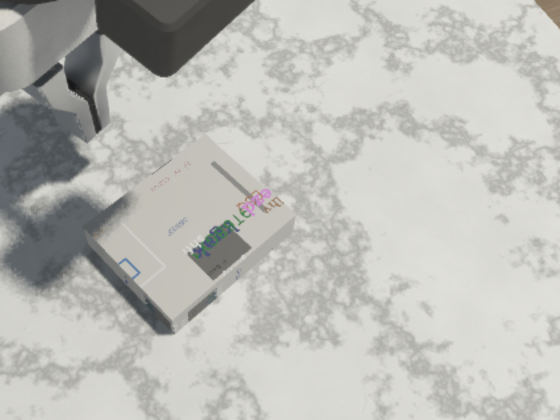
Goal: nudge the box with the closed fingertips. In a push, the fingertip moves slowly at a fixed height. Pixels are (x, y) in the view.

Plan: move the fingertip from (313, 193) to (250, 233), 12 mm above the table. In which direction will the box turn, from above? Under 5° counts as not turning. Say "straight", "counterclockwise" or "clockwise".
clockwise
